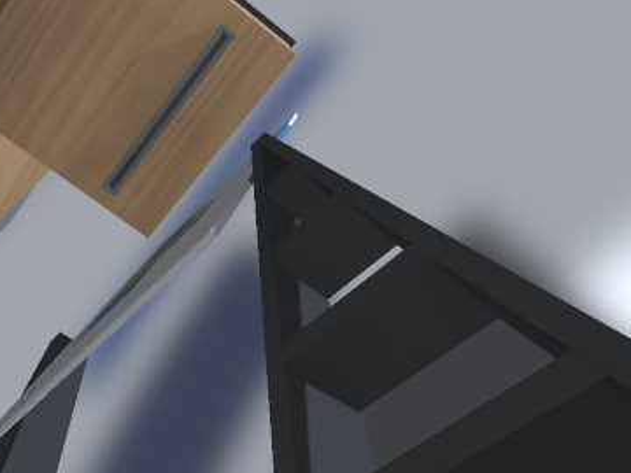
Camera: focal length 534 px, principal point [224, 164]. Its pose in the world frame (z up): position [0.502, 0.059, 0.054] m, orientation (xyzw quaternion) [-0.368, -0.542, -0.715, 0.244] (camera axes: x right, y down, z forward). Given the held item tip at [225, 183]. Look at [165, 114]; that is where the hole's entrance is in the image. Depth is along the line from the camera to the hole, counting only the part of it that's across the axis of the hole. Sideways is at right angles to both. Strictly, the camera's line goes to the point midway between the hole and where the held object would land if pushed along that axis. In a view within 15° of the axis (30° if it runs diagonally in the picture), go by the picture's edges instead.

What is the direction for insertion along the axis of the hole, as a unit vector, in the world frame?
[0.00, 1.00, 0.00]
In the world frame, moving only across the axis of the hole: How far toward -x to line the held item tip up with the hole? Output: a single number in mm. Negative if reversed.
3.2
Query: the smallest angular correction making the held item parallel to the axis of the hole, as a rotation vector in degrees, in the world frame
[-10, 0, -4]
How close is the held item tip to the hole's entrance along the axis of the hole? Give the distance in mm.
Hard to tell from nearly end-on: about 0 to 12 mm. A look from the side would settle it.
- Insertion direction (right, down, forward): [0.05, -0.29, 0.95]
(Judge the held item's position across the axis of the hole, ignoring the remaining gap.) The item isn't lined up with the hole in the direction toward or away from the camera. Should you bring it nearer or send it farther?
Nearer
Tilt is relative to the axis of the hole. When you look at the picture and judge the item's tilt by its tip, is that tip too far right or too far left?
The tip is too far right.
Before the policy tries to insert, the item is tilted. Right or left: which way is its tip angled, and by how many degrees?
Right, 11 degrees
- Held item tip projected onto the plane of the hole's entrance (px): [226, 174]
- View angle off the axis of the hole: 15 degrees
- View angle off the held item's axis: 20 degrees
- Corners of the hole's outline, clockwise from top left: [221, 33], [227, 38], [114, 187], [109, 184]
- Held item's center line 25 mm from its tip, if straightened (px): [220, 219]
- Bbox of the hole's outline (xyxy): [109, 33, 227, 187]
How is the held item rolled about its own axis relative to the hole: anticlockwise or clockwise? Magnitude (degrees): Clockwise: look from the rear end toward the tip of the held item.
6 degrees clockwise
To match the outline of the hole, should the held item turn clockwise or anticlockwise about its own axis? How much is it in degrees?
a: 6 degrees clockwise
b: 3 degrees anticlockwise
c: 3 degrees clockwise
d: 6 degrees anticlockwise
d
